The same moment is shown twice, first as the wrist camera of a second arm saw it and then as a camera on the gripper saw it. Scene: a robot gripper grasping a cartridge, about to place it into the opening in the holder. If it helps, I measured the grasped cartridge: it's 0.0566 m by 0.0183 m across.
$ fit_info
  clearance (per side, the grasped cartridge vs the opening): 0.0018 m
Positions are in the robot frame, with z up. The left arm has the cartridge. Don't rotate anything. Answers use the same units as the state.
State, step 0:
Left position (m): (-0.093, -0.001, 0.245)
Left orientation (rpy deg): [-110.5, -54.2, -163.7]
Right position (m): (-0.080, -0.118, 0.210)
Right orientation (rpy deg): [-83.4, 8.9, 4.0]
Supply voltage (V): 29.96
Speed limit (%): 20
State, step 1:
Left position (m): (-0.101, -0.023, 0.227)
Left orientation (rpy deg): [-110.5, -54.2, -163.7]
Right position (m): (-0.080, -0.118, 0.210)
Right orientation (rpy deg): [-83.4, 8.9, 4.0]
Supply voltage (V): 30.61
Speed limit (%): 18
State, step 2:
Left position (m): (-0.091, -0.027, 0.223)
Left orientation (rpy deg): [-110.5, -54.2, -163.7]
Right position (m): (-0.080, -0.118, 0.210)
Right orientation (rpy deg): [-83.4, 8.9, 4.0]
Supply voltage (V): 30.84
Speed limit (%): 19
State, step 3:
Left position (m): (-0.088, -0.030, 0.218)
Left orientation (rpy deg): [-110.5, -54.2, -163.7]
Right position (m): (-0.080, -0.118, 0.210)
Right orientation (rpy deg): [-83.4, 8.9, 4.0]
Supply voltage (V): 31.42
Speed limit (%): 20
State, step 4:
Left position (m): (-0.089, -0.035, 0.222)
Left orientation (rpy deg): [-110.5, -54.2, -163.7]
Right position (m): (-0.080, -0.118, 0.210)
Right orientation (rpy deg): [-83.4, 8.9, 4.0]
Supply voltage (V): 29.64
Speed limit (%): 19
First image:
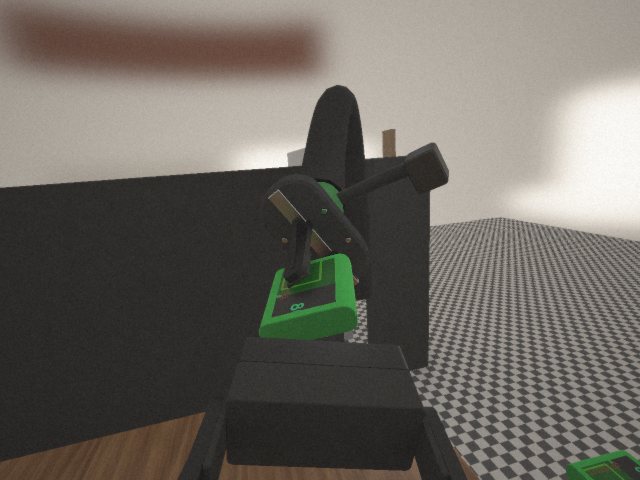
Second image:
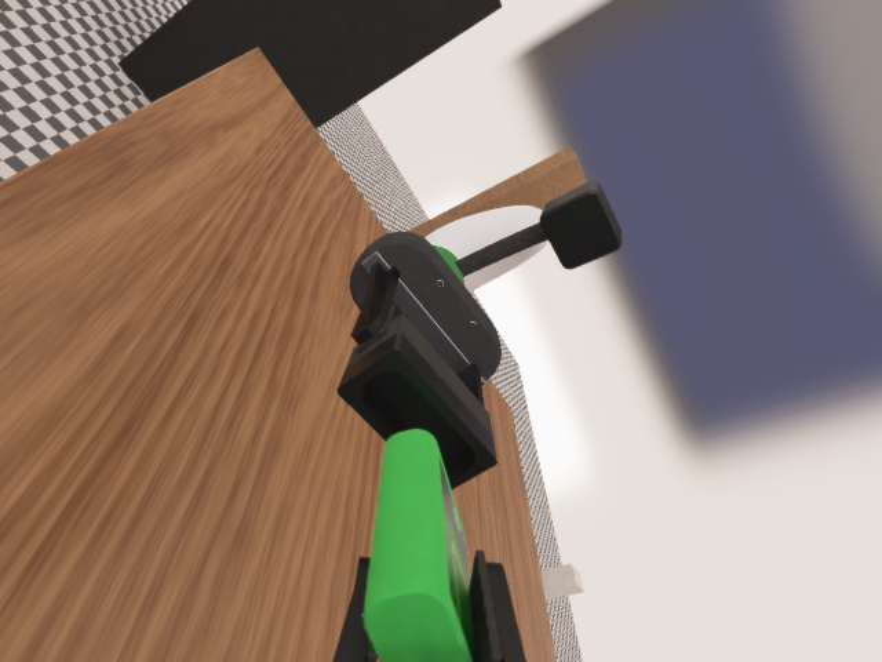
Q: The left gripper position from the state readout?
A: (-0.089, -0.035, 0.222)

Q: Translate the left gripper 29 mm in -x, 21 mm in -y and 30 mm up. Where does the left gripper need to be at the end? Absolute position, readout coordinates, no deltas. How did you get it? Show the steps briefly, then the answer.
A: Now at (-0.089, -0.035, 0.222)
Move by (-0.029, -0.021, 0.030)
x: -0.089 - 0.029 = -0.118
y: -0.035 - 0.021 = -0.056
z: 0.222 + 0.030 = 0.252
Answer: (-0.118, -0.056, 0.252)
